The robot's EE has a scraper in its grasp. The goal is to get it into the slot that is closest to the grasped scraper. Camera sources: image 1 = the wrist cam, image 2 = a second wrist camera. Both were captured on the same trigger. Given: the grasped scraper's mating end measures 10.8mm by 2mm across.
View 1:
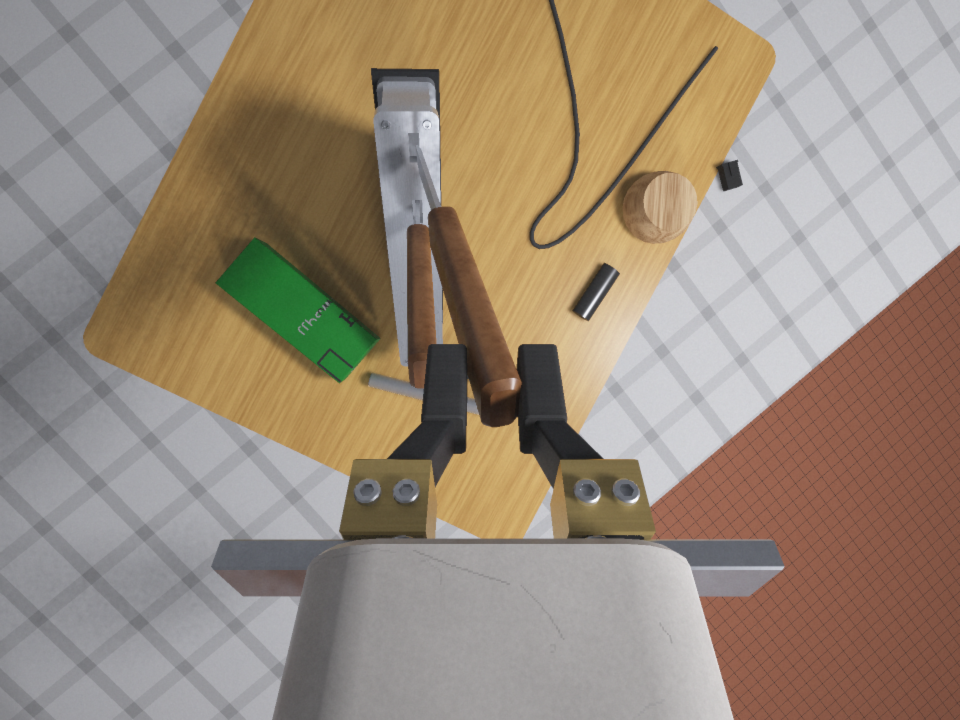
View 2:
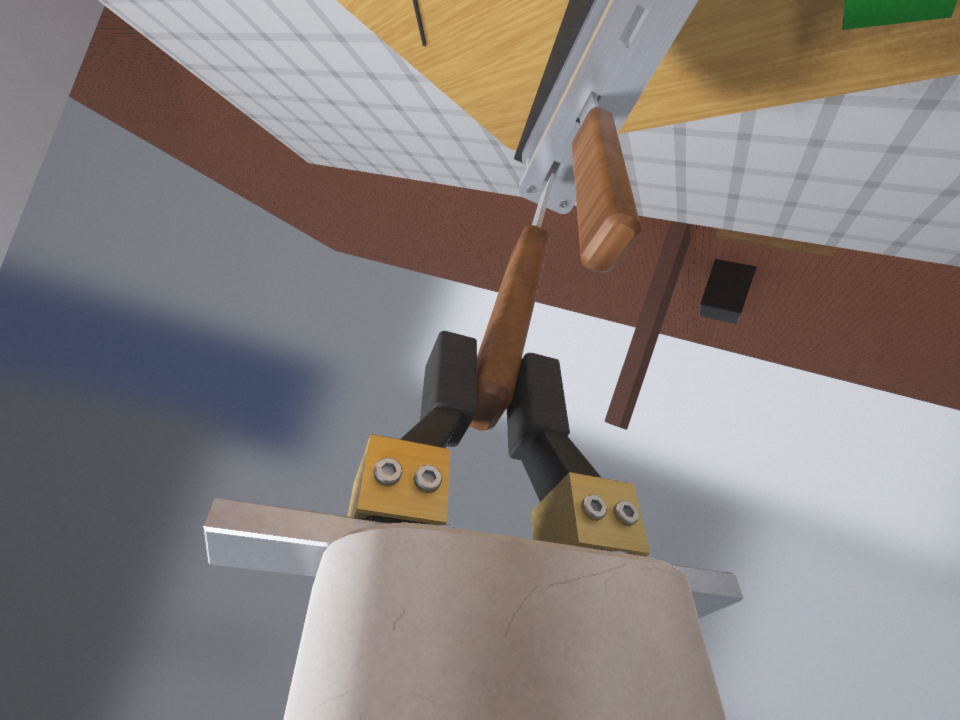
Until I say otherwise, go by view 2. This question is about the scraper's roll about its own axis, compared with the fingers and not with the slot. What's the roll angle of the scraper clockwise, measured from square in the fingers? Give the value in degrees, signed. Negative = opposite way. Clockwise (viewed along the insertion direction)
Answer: 0

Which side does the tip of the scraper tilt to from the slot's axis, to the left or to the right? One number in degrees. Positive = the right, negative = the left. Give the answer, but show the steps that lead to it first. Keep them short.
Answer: Tip at [549, 180]
50 mm back along its center line: [535, 229]
If it were straight, that would be at [549, 236]
The difference has a component of 14.1 px to the left
At about 2.45 px/mm, that's 14.1 / 2.45 = 5.8 mm
Its rear end leans asin(5.8 / 50) = 7° that way, so its tip points to the right
Answer: +7

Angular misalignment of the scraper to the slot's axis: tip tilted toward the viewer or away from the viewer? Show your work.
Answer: Tip at [549, 180]
50 mm back along its center line: [535, 229]
If it were straight, that would be at [549, 236]
The difference has a component of 6.2 px toward the viewer
At about 2.16 px/mm, that's 6.2 / 2.16 = 2.9 mm
Its rear end leans asin(2.9 / 50) = 3° that way, so its tip points away from the viewer
Answer: Away
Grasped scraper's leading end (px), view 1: [417, 153]
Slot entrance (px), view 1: [414, 148]
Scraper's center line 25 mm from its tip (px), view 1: [426, 179]
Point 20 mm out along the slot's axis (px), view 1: [414, 167]
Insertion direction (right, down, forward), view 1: [-0.10, -0.73, 0.67]
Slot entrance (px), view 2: [552, 175]
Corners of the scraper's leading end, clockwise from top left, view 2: [551, 173], [553, 173], [546, 188], [544, 187]
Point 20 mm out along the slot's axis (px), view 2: [552, 194]
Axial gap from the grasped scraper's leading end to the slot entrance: 6.7 mm
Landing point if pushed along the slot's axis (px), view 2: [549, 174]
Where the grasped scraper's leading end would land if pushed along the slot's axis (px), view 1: [417, 147]
